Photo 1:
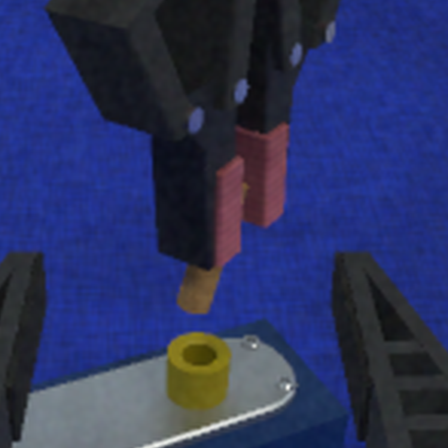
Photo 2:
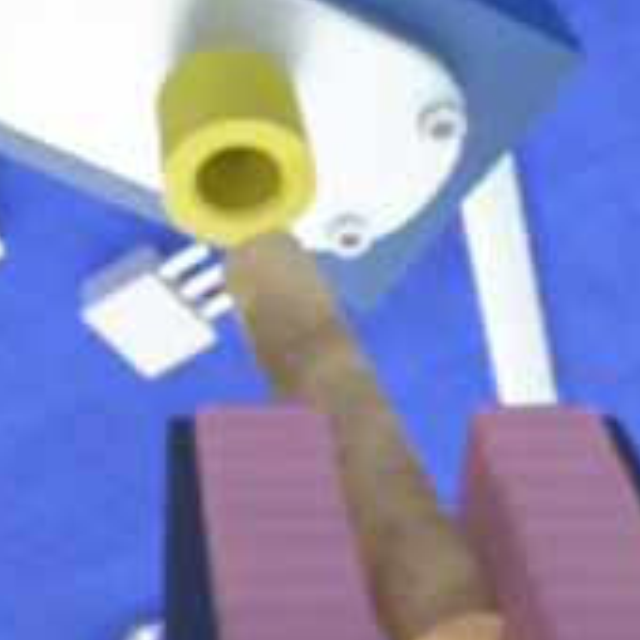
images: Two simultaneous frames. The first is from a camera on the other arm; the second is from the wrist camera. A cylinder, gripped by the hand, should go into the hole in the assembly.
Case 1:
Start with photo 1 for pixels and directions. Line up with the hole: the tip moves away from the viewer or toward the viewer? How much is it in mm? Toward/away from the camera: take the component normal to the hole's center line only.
Toward, 1.6 mm
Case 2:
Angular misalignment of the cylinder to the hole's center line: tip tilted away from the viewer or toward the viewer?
Toward
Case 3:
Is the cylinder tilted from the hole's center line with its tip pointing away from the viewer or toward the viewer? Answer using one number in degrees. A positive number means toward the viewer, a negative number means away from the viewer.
10.4
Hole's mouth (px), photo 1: (199, 352)
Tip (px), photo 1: (192, 305)
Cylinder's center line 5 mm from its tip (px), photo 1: (198, 286)
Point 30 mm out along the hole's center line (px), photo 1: (207, 244)
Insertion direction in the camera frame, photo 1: [-0.05, 0.84, 0.54]
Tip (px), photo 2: (262, 262)
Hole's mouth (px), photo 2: (239, 184)
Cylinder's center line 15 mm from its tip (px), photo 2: (343, 428)
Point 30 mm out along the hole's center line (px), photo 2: (292, 484)
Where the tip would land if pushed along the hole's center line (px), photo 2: (243, 160)
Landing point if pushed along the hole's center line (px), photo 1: (189, 347)
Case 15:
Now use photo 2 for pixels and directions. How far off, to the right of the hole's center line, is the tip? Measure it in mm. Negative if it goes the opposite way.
0.7
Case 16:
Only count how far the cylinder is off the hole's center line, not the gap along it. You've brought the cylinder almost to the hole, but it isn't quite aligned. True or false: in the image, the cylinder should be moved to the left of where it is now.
True
